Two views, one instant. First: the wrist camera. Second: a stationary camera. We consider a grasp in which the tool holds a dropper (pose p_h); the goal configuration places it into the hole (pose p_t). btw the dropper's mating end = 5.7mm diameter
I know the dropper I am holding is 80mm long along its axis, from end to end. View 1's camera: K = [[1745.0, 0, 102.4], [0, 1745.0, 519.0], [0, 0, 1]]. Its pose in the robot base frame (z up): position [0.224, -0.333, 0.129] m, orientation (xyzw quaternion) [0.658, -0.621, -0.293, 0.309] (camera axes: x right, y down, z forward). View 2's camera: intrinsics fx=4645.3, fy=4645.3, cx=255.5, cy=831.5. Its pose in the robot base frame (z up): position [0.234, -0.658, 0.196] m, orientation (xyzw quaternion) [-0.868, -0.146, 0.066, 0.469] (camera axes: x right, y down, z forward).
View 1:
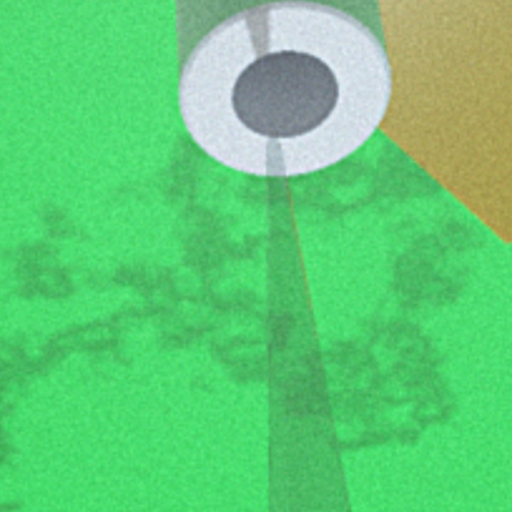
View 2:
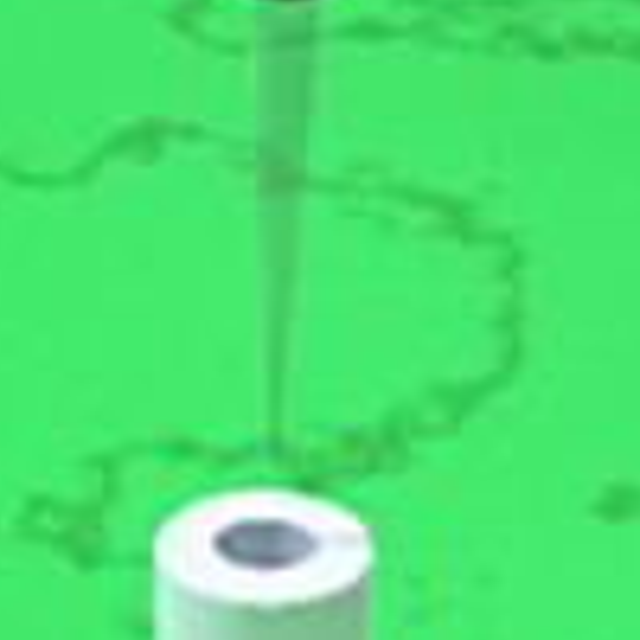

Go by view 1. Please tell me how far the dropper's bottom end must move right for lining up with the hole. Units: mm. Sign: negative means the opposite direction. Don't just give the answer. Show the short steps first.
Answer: Tip at x=273, y=143, hole at x=284, y=95
Gap along the axis ≈ 6.2 mm
Pushed straight in, it lands at x=268, y=95
Its miss has a component of 16.2 px left
Scale that way ≈ 12.4 px/mm
Offset = 16.2 / 12.4 = 1.3 mm
Answer: 1.3
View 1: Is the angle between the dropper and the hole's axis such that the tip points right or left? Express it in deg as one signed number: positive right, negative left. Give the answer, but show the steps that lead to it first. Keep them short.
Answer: Tip at x=273, y=143
30 mm back along its center line: x=300, y=421
If it were straight, that would be at x=300, y=422
The difference has a component of 0.7 px right
At about 14.79 px/mm, that's 0.7 / 14.79 = 0.0 mm
Its rear end leans asin(0.0 / 30) = 0° that way
Answer: 0
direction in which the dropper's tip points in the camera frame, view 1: [0.00, -0.77, 0.64]
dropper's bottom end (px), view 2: x=271, y=468
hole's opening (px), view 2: x=265, y=544
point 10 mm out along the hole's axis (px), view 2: x=268, y=432
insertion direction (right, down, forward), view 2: [-0.02, 0.83, 0.55]
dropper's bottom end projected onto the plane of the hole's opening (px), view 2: x=269, y=536
